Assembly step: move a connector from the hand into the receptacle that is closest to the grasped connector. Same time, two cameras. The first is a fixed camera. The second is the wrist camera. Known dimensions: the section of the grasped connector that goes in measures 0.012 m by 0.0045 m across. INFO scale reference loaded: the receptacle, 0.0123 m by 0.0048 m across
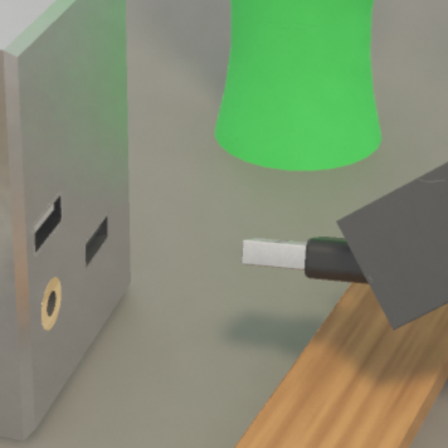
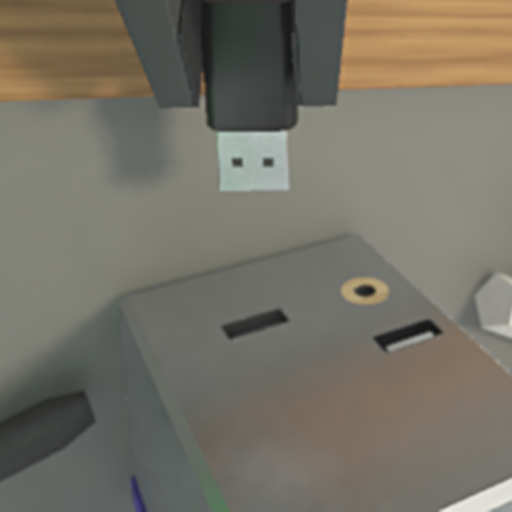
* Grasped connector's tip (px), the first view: (249, 250)
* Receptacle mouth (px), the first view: (96, 240)
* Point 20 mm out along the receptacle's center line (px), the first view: (196, 256)
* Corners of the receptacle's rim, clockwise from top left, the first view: (107, 215), (107, 236), (85, 267), (85, 245)
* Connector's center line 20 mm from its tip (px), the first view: (356, 260)
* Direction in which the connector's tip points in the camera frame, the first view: [-0.95, -0.06, 0.31]
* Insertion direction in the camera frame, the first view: [-0.95, -0.12, 0.30]
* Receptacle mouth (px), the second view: (255, 323)
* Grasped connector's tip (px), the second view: (255, 185)
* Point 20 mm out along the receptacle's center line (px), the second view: (251, 229)
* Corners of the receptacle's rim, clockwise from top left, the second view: (220, 326), (280, 308), (290, 321), (229, 340)
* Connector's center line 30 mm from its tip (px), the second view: (248, 22)
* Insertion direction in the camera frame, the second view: [0.01, 0.95, 0.30]
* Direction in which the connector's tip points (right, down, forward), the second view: [0.00, 0.94, 0.35]
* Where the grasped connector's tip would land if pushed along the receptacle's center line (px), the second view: (260, 332)
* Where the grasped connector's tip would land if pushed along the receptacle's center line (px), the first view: (96, 227)
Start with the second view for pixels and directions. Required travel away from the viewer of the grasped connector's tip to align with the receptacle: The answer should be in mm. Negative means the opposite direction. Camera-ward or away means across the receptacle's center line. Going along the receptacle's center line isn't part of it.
3
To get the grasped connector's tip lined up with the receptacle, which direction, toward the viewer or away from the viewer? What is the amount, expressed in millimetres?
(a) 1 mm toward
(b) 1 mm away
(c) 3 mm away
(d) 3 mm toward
c
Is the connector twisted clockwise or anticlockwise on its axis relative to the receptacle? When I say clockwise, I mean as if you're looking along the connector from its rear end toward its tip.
Clockwise
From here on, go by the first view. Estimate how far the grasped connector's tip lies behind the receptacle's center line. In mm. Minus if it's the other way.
-1
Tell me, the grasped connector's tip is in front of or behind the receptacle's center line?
In front
